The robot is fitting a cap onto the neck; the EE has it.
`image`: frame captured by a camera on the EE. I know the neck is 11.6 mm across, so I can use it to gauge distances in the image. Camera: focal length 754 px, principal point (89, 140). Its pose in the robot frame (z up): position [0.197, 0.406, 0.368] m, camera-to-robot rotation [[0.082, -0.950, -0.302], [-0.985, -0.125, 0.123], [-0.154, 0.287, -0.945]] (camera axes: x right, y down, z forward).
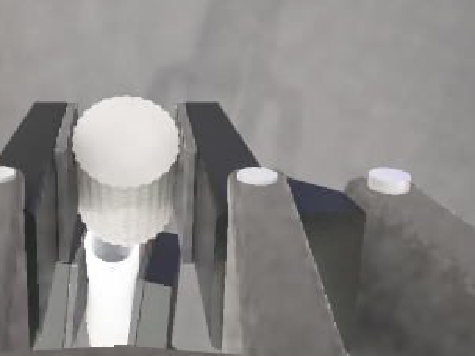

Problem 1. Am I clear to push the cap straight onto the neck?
No. Shift the cap 3 mm left and 2 mm away from the camera. Then guide it straight on.

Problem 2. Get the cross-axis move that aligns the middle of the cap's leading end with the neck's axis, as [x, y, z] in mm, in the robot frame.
[1.3, 3.0, -1.5]

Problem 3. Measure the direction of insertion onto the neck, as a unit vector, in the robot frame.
[-0.75, 0.00, -0.66]

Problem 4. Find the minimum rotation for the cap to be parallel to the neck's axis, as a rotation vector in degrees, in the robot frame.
[0, 0, 0]
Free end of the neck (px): (112, 242)
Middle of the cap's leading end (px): (125, 202)
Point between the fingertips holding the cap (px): (125, 151)
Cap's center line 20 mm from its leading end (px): (125, 146)
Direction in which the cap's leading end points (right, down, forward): [0.04, 0.53, 0.85]
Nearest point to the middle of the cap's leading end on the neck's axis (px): (110, 191)
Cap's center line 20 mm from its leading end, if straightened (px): (125, 146)
